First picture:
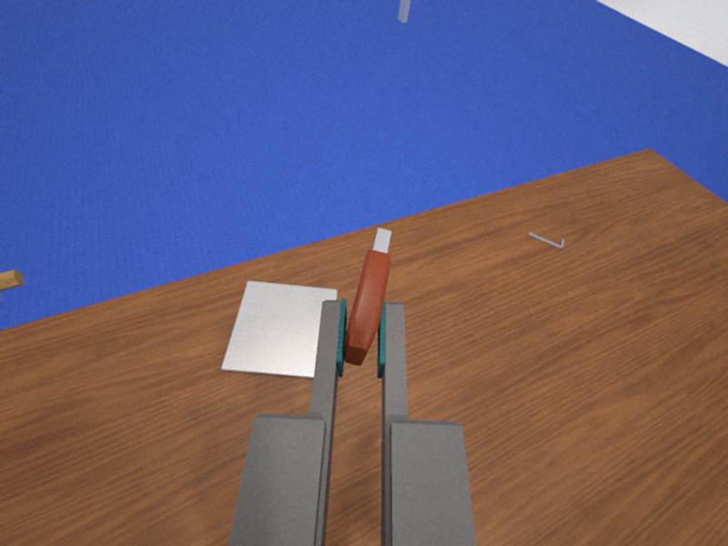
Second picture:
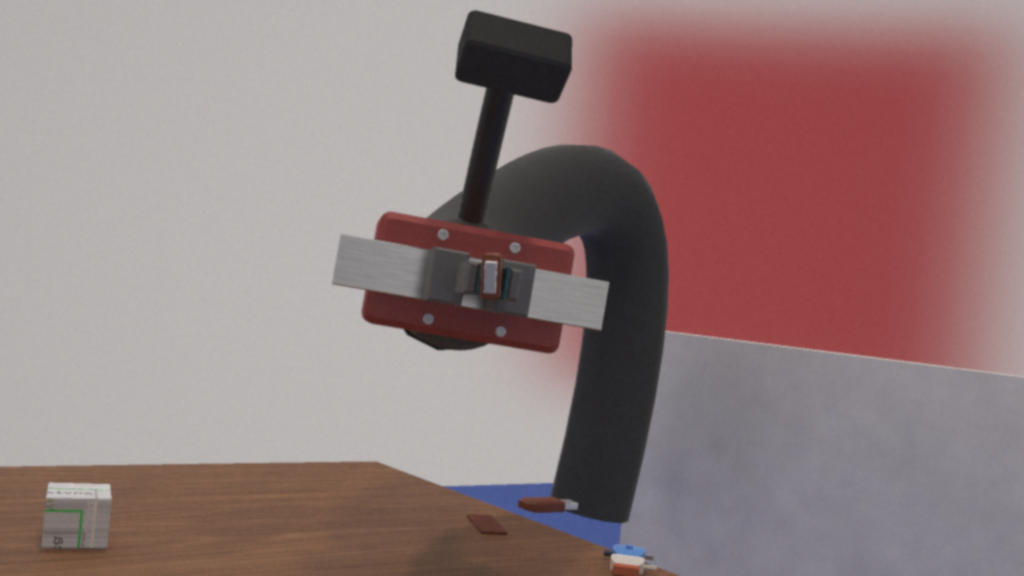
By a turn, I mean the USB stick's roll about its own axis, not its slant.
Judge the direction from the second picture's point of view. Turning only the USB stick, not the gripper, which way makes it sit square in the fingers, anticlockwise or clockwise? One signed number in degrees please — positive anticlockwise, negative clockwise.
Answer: -8
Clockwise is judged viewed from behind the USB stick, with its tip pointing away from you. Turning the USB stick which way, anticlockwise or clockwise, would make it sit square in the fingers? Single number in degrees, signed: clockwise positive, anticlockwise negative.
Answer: -8
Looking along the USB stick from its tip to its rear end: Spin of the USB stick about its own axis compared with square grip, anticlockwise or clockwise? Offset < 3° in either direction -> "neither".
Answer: Anticlockwise
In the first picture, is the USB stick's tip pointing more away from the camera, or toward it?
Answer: Away
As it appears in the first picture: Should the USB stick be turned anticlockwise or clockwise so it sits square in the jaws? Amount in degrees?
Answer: Anticlockwise, 8°
